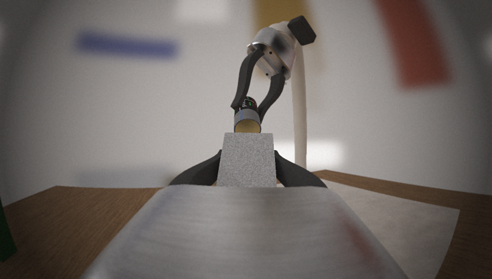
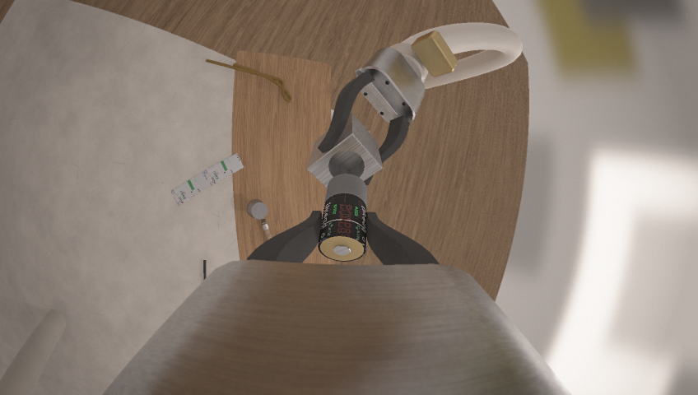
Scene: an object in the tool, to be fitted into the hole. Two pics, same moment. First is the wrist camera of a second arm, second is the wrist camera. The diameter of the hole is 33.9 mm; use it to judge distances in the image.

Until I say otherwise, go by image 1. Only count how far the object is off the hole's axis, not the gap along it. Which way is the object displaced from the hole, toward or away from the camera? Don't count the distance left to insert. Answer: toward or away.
away

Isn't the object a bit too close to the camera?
No

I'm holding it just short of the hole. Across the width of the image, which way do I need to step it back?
To the right.

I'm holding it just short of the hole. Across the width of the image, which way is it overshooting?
To the left.

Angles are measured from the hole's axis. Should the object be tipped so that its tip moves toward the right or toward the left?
Its tip should move toward the left.

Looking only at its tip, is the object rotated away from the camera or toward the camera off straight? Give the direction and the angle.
Toward the camera, 8°

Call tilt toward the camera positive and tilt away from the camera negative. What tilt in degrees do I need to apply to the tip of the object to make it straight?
-8°
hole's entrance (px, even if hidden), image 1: (249, 149)
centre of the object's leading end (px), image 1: (247, 130)
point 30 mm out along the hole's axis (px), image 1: (250, 129)
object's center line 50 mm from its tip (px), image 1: (246, 109)
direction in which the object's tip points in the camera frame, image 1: [0.04, 0.62, -0.78]
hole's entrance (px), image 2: (346, 166)
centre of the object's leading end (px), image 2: (346, 188)
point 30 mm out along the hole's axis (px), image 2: (346, 184)
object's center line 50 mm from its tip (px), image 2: (343, 236)
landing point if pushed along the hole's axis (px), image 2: (347, 170)
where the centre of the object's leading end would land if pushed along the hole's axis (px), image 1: (246, 150)
